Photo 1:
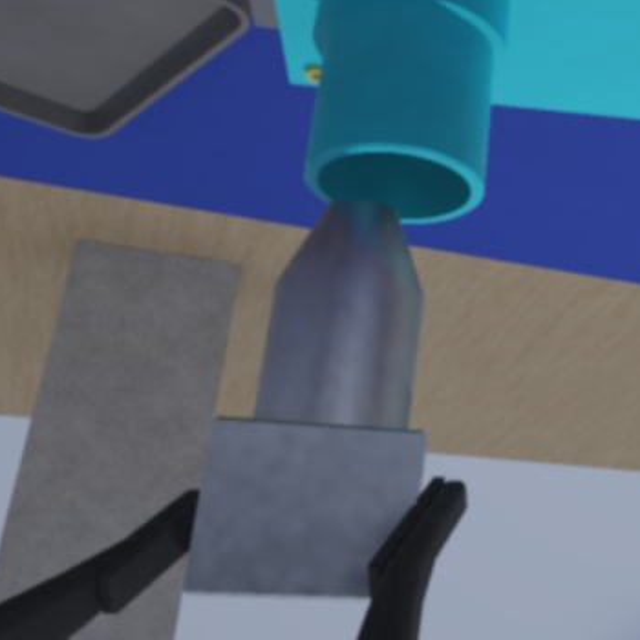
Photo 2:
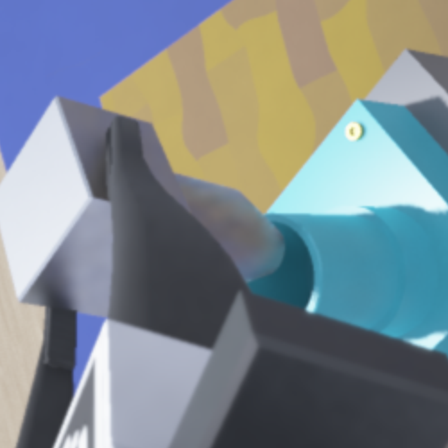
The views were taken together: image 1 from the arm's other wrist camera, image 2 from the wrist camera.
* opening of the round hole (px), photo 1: (395, 187)
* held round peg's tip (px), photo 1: (363, 208)
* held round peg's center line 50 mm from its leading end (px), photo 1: (312, 554)
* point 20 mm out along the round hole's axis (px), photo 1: (380, 312)
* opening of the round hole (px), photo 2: (271, 275)
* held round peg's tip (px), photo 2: (267, 250)
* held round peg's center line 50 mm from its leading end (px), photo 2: (59, 202)
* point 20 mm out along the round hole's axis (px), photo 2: (202, 277)
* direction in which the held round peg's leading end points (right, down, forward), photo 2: [0.84, 0.21, 0.50]
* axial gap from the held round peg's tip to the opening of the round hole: 2.5 mm
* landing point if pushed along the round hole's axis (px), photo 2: (276, 250)
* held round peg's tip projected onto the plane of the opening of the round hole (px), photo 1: (365, 193)

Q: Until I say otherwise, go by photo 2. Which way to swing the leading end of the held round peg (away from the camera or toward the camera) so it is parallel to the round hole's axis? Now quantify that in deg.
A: away, 6.3°

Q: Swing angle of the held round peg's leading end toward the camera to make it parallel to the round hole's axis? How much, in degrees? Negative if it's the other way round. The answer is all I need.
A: -6.3

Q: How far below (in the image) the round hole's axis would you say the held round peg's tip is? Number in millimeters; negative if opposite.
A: -5.0

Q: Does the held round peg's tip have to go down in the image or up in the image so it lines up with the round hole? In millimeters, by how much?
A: down, 5.0 mm

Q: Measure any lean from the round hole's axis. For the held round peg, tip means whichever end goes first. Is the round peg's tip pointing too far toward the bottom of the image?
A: Yes

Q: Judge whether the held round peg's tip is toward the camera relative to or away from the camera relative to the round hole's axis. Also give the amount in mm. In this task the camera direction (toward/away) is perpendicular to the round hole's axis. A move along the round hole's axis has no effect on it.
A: toward, 1.4 mm

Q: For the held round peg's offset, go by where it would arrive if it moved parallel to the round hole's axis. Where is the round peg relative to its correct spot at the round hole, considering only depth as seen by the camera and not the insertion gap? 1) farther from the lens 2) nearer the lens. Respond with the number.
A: 2
